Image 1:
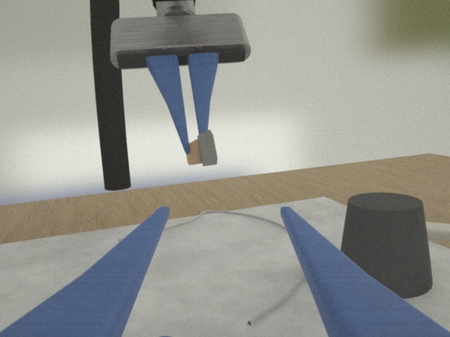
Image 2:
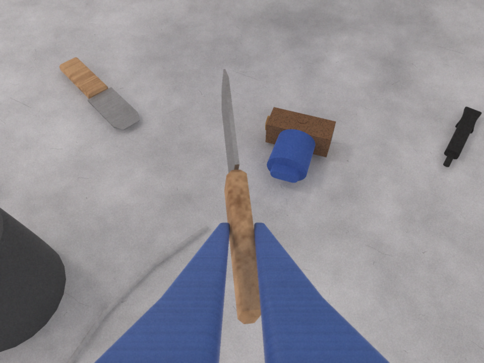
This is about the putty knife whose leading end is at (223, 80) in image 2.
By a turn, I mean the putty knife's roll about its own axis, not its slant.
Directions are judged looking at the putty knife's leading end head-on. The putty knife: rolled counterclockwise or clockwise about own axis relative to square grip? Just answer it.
Counterclockwise

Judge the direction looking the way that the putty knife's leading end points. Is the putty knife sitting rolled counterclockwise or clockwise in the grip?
Clockwise
